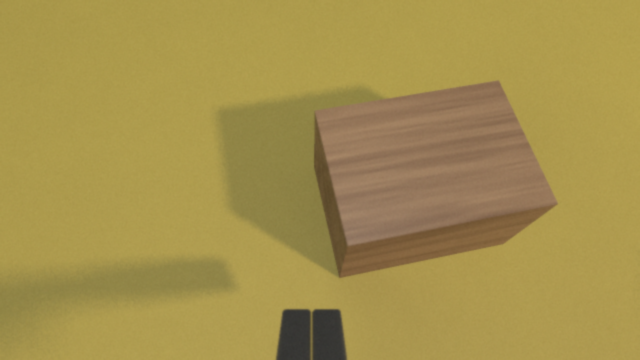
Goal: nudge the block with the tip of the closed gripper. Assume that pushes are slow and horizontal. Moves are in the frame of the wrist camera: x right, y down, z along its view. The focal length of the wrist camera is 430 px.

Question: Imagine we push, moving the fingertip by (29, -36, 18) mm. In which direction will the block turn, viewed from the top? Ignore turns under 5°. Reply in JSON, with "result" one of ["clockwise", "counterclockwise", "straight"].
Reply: {"result": "clockwise"}
